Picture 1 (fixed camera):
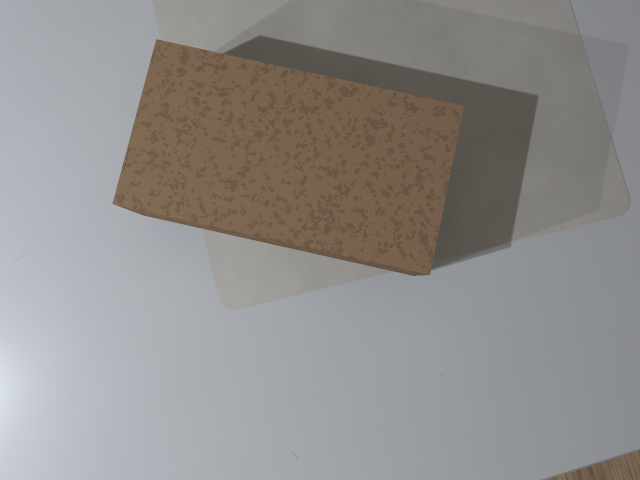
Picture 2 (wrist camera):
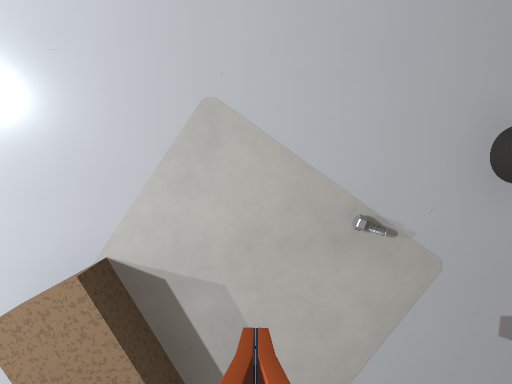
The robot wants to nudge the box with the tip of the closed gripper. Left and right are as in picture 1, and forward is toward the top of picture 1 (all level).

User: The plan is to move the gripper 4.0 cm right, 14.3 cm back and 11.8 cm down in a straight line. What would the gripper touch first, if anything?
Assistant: The box
